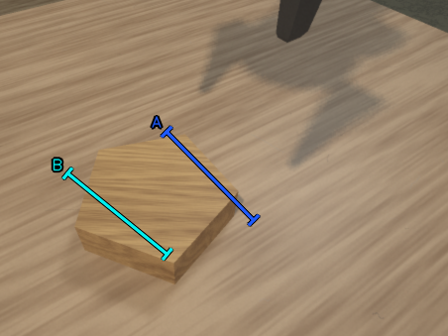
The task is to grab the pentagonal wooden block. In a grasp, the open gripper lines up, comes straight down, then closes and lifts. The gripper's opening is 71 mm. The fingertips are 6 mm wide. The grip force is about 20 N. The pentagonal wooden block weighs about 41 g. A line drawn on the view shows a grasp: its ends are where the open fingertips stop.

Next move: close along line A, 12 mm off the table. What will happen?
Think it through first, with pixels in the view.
Open fingertips: (166, 131) and (253, 220)
Way in: clear.
The fingers overlap it by 8 mm from their tips.
Width at the pads: 47 mm
Once gripped, the pads press on it about 20° from head-on.
Weight: about 41 g
Center of mass: (156, 200), 30 mm horizontally from the middle of where it's gripped
The pads can hold that.
Answer: It's held firmly, and lifts cleanly.
